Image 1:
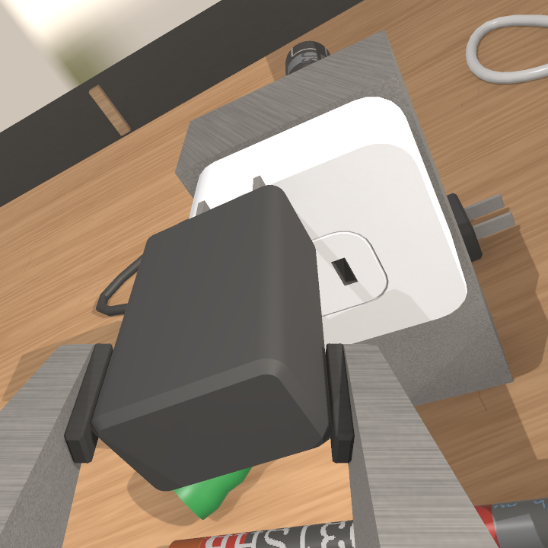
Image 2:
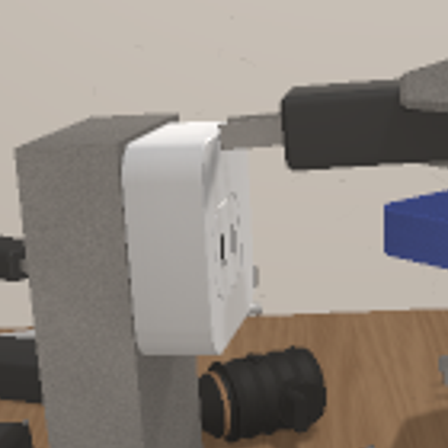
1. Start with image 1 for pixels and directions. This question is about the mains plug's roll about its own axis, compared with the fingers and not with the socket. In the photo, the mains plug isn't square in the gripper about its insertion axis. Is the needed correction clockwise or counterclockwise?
Clockwise

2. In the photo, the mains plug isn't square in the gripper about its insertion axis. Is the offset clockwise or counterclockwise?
Counterclockwise

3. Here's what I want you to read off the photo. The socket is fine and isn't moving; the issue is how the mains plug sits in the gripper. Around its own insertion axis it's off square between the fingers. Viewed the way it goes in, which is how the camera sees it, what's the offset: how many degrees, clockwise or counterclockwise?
27 degrees counterclockwise

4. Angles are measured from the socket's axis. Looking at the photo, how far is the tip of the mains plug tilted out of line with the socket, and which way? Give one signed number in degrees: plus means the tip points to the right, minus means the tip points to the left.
-2°

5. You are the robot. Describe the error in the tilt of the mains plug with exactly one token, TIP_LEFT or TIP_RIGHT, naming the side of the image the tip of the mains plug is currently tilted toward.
TIP_LEFT

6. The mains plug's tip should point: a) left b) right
b

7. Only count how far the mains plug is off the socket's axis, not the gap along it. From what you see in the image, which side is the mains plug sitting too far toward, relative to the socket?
The left

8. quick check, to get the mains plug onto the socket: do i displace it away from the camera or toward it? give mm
away from the camera, 23.0 mm

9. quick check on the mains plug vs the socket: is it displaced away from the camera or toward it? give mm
toward the camera, 23.0 mm

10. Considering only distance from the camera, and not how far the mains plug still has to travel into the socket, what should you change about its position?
Move it farther from the camera

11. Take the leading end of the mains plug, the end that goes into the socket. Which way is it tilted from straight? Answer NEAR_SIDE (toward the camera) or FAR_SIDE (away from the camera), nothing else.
FAR_SIDE

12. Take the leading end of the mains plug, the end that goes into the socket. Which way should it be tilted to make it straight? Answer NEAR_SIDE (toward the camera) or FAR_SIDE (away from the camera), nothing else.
NEAR_SIDE

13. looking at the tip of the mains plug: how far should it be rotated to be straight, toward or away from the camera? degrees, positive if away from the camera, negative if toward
-4°
